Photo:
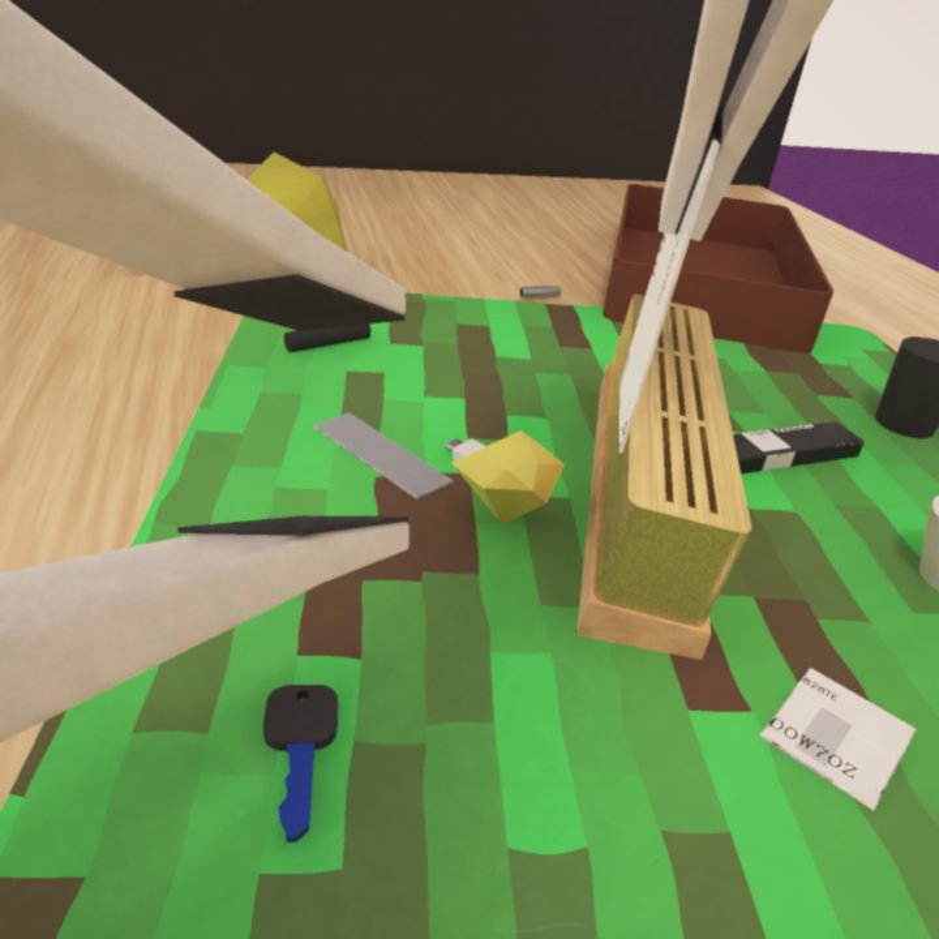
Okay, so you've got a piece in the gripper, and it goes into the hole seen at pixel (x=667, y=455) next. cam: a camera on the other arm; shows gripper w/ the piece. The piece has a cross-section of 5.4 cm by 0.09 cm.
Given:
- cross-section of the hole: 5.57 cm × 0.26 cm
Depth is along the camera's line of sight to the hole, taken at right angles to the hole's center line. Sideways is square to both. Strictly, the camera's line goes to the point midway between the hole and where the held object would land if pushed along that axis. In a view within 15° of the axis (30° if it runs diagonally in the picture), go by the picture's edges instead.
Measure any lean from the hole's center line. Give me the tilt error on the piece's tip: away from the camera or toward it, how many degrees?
Toward the camera, 2°

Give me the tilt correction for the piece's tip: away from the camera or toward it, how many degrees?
Away from the camera, 2°

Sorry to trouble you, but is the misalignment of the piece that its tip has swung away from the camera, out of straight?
No

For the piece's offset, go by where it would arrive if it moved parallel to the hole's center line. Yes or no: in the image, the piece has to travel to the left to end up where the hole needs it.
No

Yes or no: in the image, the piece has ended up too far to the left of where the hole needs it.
Yes
